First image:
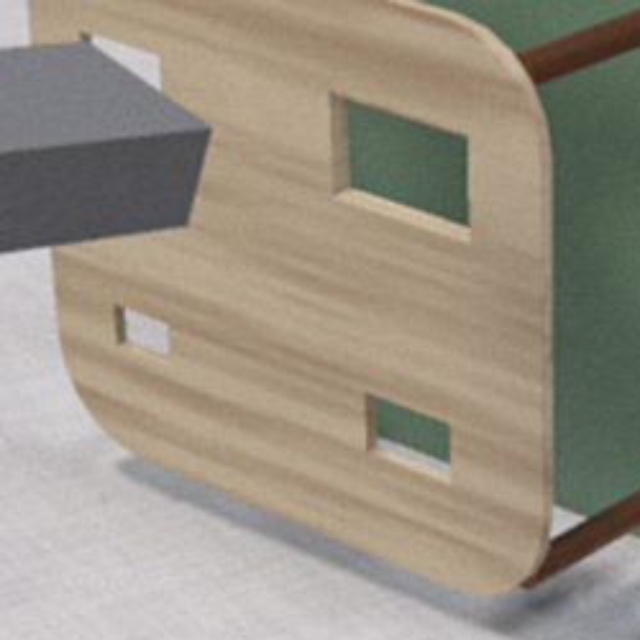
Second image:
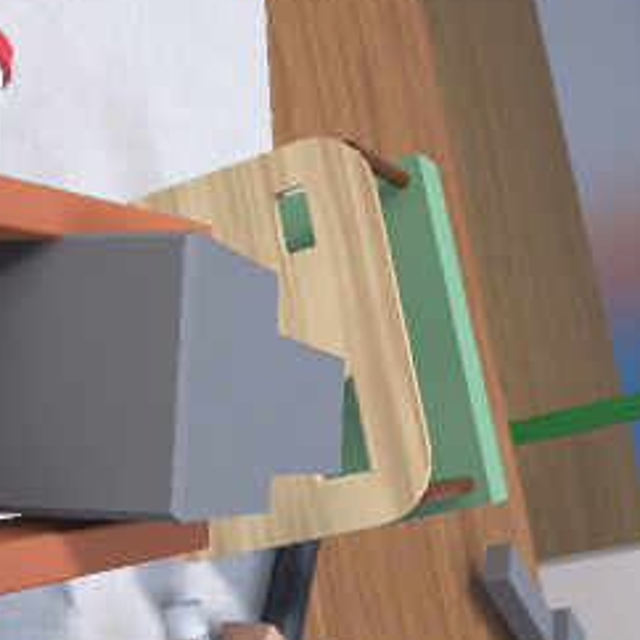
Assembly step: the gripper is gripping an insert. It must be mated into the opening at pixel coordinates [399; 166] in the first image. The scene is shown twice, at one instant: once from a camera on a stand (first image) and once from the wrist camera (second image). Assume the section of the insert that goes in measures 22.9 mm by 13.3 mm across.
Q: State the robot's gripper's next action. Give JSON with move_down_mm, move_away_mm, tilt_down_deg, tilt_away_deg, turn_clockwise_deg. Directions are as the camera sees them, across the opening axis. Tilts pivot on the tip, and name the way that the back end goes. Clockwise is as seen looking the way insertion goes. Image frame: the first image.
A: {"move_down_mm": 15.1, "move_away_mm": 8.0, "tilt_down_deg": 9, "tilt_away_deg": 4, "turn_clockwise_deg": -14}
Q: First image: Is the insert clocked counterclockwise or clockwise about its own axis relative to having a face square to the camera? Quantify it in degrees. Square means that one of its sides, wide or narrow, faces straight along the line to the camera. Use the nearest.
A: 32° clockwise
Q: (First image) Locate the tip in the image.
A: (137, 133)
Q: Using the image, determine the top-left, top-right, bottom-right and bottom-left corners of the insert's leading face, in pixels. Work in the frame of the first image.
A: (88, 40), (213, 127), (187, 226), (65, 138)
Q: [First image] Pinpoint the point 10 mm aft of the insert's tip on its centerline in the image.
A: (73, 140)
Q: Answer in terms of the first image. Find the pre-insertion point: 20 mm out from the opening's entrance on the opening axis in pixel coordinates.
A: (293, 207)
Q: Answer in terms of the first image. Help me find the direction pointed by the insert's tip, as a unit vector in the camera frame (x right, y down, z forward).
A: [0.58, -0.22, 0.79]
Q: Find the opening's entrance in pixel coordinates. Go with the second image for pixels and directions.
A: (335, 429)
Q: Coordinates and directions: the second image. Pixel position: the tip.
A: (310, 415)
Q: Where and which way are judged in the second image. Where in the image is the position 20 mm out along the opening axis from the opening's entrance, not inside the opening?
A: (296, 431)
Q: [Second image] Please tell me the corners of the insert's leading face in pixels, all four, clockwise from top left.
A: (281, 357), (345, 358), (340, 474), (276, 471)
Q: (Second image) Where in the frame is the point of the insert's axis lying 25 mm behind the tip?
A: (266, 407)
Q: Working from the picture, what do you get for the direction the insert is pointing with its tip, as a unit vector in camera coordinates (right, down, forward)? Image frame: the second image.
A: [0.19, 0.08, 0.98]
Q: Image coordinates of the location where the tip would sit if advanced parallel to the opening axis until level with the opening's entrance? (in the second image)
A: (398, 415)
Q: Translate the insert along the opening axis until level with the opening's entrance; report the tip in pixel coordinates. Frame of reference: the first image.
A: (396, 44)
